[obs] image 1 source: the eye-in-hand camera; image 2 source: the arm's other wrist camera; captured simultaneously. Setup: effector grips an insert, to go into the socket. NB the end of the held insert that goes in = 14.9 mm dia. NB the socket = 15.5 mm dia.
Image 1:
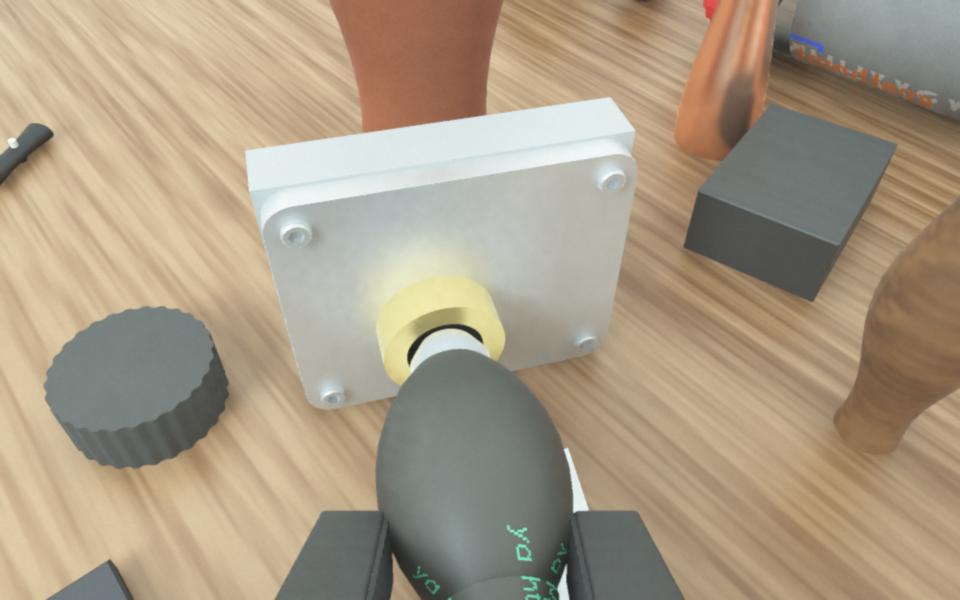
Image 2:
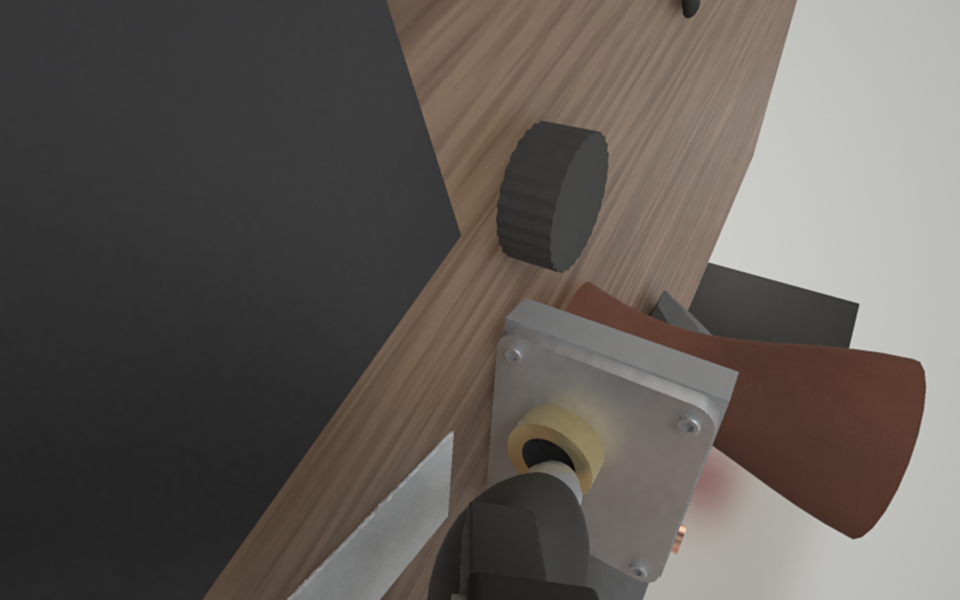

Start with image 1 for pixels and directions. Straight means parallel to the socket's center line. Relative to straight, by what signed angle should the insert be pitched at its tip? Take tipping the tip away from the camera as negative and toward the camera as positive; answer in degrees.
+5°
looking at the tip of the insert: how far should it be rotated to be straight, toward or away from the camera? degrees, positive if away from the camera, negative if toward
-5°
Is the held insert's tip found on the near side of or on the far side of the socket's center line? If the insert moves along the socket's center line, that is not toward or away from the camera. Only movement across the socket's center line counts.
near side
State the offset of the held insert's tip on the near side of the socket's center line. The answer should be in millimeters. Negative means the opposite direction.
4.5
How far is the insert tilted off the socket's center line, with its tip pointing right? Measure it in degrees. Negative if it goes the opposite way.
5
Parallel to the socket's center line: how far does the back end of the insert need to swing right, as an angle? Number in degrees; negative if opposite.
5
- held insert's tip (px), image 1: (447, 350)
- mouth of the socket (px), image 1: (445, 351)
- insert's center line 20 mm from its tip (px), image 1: (463, 433)
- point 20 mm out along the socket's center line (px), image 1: (471, 434)
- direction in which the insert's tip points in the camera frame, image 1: [-0.17, -0.65, 0.74]
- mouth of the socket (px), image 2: (548, 462)
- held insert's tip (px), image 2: (558, 478)
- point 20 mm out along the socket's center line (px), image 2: (511, 518)
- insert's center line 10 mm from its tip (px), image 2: (544, 505)
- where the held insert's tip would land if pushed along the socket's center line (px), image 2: (563, 469)
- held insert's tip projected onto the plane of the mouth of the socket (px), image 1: (443, 336)
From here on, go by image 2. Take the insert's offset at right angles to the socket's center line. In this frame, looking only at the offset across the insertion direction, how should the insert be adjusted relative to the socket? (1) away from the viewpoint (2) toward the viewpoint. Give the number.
1
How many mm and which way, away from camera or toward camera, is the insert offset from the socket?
1.4 mm toward the camera.
